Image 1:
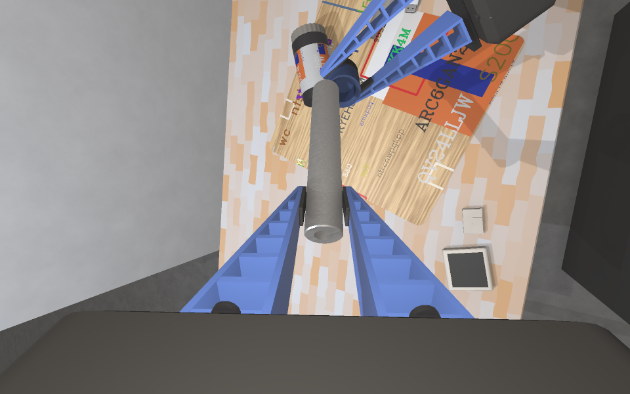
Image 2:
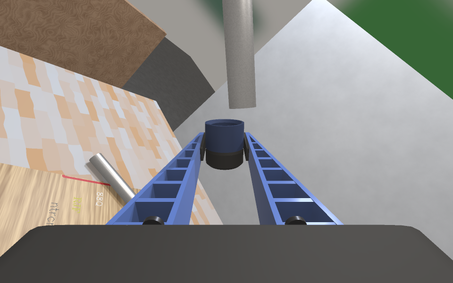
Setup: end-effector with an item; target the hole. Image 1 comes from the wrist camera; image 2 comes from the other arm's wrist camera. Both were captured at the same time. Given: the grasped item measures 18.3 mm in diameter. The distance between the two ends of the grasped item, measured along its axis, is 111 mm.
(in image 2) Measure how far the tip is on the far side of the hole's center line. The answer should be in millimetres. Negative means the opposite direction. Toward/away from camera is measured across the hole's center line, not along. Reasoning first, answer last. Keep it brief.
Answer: Image 2: tip at (242, 107), hole at (224, 122)
Image 1: tip at (325, 91), hole at (342, 91)
Let g be the gap along the axis, d the offset away from image 2's camera, and s the offset to the right in image 2
s ≈ 11.9 mm
In image 2 it looks 9.9 mm out along the axis: 0.98 g + 0.19 d - 0.01 s = 9.9
In image 1 it looks -11.7 mm across the axis (right is positive): -0.86 d - 0.51 s = -11.7
Solving: g = 9.0 mm, d = 6.5 mm
Final answer: 6.5
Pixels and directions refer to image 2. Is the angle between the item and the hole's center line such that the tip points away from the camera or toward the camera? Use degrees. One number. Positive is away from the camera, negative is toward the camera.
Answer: -4
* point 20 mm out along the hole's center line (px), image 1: (344, 107)
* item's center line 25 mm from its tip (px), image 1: (325, 114)
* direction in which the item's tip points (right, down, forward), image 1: [0.04, -0.81, 0.58]
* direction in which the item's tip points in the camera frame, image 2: [0.07, 0.98, 0.20]
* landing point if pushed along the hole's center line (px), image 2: (242, 120)
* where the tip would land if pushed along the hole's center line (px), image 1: (325, 85)
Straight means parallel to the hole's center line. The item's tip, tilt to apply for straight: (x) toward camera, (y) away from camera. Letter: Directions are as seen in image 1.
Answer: y
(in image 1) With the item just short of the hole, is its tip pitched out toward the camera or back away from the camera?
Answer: Out toward the camera
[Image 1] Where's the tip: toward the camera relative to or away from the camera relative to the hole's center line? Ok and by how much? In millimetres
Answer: 6.3 mm toward
